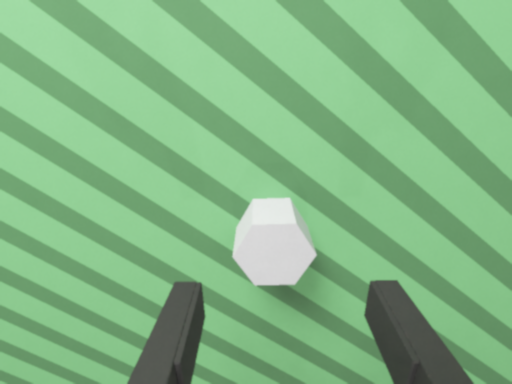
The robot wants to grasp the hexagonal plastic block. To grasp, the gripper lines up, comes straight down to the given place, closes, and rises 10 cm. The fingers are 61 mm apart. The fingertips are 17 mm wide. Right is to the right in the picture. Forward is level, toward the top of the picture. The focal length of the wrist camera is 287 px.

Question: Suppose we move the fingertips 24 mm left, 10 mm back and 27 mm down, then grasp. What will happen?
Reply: A finger hits the hexagonal plastic block on the way in.
